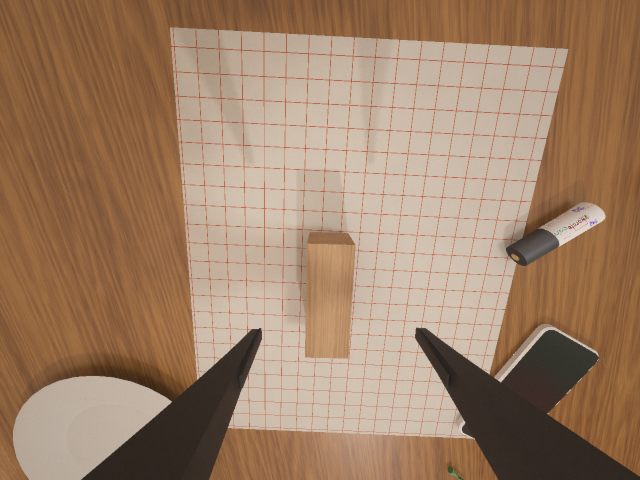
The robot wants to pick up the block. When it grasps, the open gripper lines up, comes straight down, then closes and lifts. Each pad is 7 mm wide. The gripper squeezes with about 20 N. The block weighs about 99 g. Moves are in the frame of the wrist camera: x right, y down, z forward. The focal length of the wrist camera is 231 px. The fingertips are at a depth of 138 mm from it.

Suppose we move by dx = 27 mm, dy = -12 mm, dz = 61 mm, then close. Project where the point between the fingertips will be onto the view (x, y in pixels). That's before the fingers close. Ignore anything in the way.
(364, 289)

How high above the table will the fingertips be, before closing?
28 mm

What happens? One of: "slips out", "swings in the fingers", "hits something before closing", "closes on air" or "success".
hits something before closing
